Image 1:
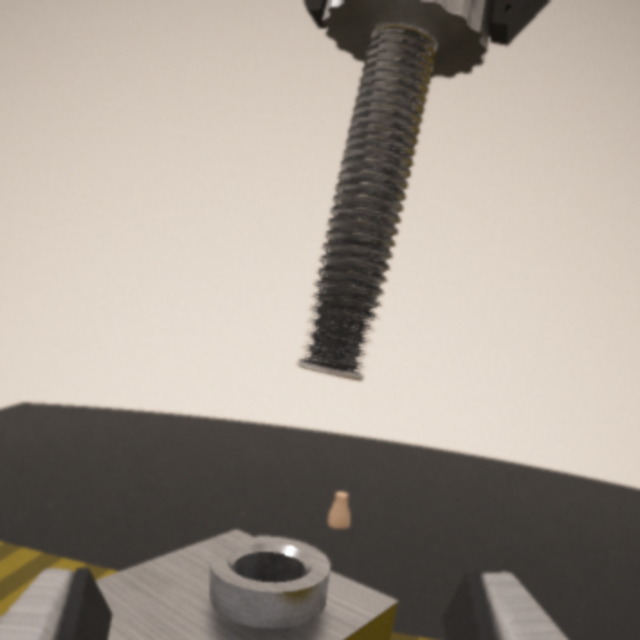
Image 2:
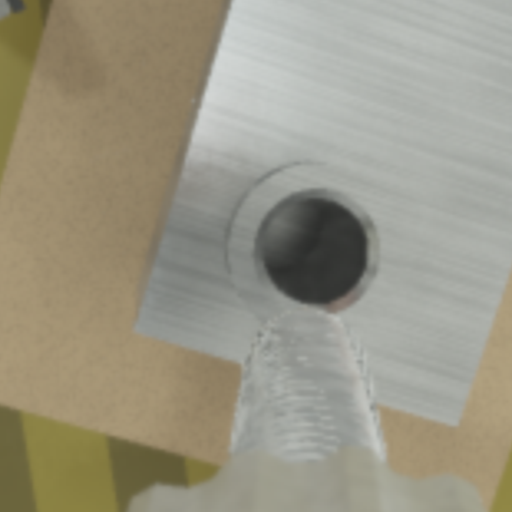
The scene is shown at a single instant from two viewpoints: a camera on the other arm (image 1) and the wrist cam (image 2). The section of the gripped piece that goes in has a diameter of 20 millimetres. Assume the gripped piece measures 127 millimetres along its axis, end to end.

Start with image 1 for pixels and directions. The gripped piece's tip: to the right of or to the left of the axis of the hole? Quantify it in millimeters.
right, 12.8 mm

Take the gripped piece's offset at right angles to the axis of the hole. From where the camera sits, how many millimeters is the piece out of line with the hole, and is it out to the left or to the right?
12.8 mm, to the right

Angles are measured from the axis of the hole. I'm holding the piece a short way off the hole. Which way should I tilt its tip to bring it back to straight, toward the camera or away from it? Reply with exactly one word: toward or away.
away

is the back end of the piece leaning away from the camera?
yes

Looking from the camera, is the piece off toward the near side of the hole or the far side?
Far side
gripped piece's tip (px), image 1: (330, 373)
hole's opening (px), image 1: (270, 561)
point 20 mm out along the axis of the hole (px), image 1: (274, 497)
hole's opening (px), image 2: (317, 252)
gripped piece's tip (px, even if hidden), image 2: (305, 366)
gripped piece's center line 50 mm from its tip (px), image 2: (308, 477)
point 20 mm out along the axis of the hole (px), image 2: (331, 263)
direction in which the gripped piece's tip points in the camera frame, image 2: [0.00, -0.27, 0.96]
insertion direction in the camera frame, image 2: [-0.12, -0.18, 0.98]
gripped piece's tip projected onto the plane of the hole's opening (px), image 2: (273, 318)
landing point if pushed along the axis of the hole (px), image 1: (313, 551)
